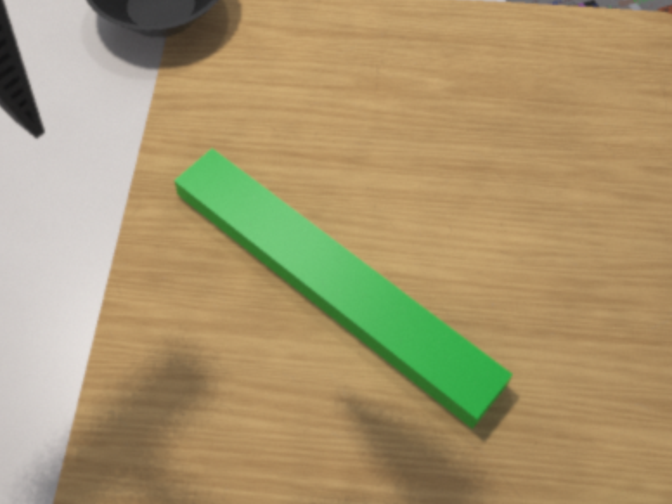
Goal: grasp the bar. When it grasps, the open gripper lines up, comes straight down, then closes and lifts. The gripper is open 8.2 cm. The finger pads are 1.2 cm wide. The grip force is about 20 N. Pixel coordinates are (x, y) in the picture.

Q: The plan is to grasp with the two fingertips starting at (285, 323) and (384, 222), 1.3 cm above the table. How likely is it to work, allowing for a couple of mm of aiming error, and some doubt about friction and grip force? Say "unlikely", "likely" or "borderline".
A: borderline
